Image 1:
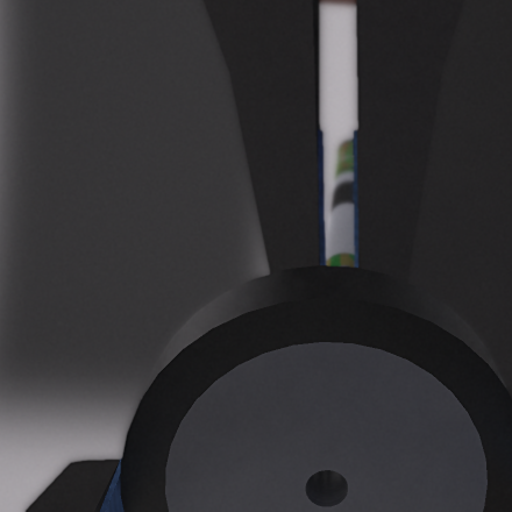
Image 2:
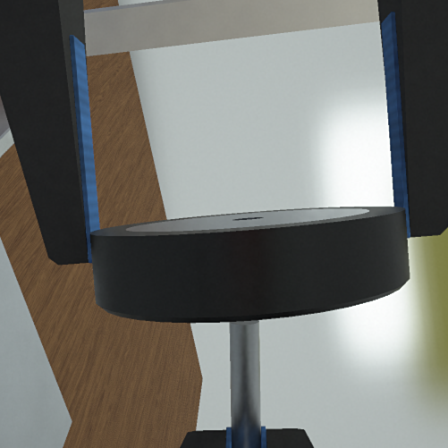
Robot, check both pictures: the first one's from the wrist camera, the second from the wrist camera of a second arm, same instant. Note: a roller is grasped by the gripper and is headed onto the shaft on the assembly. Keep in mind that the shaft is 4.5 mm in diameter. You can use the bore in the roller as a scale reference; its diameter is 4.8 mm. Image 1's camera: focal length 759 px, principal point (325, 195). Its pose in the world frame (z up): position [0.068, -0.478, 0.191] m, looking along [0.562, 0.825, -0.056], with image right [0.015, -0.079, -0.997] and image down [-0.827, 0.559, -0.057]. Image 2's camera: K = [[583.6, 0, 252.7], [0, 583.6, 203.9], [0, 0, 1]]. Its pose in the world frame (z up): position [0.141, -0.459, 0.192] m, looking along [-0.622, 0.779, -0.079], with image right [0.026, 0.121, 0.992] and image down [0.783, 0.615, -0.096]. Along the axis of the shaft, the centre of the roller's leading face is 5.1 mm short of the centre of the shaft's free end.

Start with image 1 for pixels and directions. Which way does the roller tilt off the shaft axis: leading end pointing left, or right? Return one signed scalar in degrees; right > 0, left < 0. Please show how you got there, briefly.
Leading end at (325, 435)
10 mm back along its center line: (326, 487)
If it were straight, that would be at (321, 487)
The difference has a component of 5.4 px right
At about 8.94 px/mm, that's 5.4 / 8.94 = 0.6 mm
Its tail end leans asin(0.6 / 10) = 3° that way, so its leading end points left
Final answer: -3
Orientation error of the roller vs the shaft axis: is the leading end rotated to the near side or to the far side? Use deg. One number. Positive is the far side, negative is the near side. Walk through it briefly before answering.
Leading end at (325, 435)
10 mm back along its center line: (326, 487)
If it were straight, that would be at (321, 487)
The difference has a component of 0.8 px to the near side
At about 7.63 px/mm, that's 0.8 / 7.63 = 0.1 mm
Its tail end leans asin(0.1 / 10) = 1° that way, so its leading end points to the far side
Final answer: 1
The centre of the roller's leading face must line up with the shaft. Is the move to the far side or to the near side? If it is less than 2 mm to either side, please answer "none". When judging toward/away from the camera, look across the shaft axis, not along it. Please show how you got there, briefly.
Image 1: leading end at (325, 435), shaft at (337, 409)
Image 2: leading end at (253, 286), shaft at (244, 321)
Let g be the gap along the axis, d the offset away from image 1's camera, and s the offset to the right in image 1
s ≈ -1.3 mm
In image 1 it looks 3.2 mm out along the axis: 0.53 g + 0.85 d + 0.01 s = 3.2
In image 2 it looks 5.1 mm out along the axis: 0.98 g + 0.22 d + 0.02 s = 5.1
Solving: g = 5.1 mm, d = 0.6 mm
Final answer: none
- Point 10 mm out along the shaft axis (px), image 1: (334, 455)
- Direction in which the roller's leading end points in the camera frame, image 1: [-0.02, -0.27, 0.96]
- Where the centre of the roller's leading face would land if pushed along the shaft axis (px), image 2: (253, 320)
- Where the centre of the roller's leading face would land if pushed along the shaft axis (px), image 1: (327, 413)
